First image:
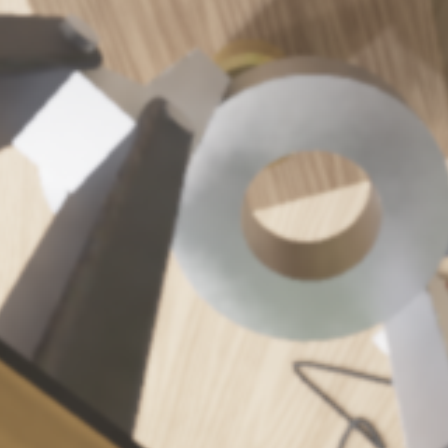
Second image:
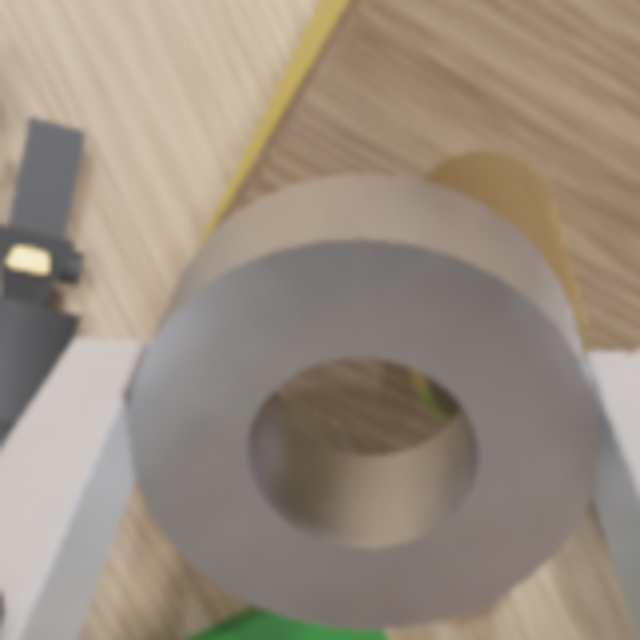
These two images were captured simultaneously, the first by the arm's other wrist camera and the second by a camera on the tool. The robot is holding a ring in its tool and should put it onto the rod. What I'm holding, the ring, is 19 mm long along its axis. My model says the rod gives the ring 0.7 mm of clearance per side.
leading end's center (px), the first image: [307, 183]
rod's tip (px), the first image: [251, 115]
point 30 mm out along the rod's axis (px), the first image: [252, 147]
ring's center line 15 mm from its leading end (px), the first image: [310, 210]
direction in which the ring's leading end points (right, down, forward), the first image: [-0.04, -0.36, 0.93]
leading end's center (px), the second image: [369, 372]
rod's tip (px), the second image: [503, 371]
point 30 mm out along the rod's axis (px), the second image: [527, 531]
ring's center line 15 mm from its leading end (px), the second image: [364, 439]
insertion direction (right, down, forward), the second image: [0.00, -0.60, 0.80]
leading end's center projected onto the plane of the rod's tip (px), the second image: [369, 356]
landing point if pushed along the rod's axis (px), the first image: [306, 178]

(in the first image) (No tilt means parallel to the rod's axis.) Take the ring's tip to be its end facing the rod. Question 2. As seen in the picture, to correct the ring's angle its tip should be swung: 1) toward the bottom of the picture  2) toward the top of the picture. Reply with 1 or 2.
1

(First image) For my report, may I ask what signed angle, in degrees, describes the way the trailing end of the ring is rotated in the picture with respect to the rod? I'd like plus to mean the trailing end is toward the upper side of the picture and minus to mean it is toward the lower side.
-4°

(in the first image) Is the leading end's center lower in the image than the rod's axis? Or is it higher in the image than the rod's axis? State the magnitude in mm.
lower, 13.9 mm

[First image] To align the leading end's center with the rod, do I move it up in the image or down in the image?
up

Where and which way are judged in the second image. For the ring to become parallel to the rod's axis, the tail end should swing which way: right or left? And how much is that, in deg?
right, 1°

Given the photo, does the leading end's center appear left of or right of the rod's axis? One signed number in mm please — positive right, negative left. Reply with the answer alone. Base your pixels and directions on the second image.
-17.4

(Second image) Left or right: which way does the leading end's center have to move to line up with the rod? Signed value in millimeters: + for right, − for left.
17.4
